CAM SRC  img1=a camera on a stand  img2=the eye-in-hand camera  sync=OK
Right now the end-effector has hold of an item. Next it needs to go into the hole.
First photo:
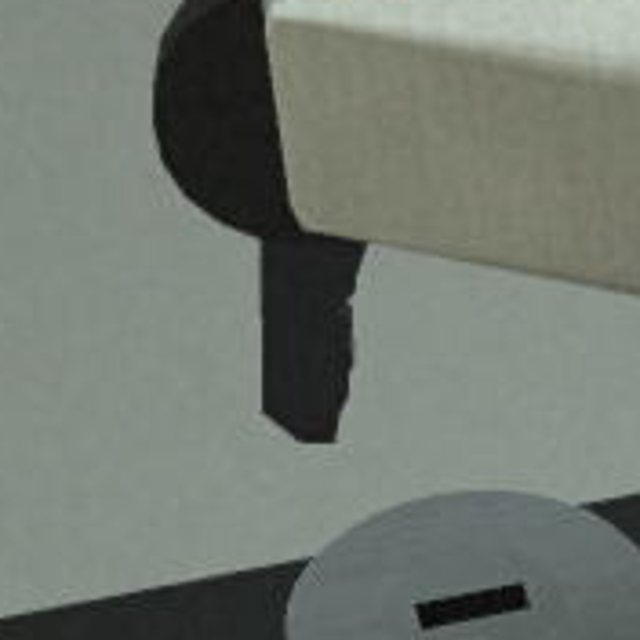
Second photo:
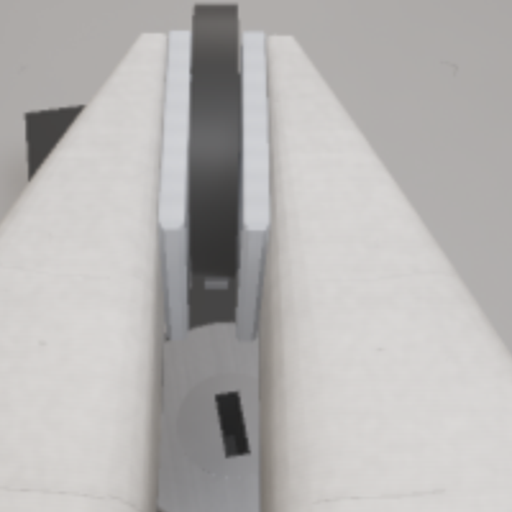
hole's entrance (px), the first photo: [472, 606]
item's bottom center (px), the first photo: [318, 433]
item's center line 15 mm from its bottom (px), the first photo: [318, 271]
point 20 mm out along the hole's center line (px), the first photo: [455, 407]
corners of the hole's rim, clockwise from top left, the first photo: [413, 604], [522, 582], [531, 608], [422, 630]
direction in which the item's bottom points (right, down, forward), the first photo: [-0.11, 0.78, 0.61]
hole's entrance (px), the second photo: [232, 424]
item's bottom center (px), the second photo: [216, 278]
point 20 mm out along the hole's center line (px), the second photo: [238, 364]
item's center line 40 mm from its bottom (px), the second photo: [214, 69]
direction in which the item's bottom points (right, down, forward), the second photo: [0.02, 0.48, 0.88]
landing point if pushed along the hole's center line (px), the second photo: [214, 350]
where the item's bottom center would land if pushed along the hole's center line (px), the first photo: [342, 637]
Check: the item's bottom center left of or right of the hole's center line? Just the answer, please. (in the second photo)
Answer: left
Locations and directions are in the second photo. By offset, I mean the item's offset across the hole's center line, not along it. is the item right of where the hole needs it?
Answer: no
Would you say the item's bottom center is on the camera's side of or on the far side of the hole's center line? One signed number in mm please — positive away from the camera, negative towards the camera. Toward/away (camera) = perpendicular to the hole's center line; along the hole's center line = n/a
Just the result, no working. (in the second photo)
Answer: 10.0
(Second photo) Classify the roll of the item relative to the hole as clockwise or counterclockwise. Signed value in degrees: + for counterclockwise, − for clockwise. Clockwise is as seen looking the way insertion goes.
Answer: -10.3
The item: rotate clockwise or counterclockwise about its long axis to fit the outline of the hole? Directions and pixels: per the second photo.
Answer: counterclockwise
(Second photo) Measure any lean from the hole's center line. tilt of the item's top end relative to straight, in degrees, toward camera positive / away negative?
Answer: +5.0°
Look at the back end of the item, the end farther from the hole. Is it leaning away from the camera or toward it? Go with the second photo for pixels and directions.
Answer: Toward it
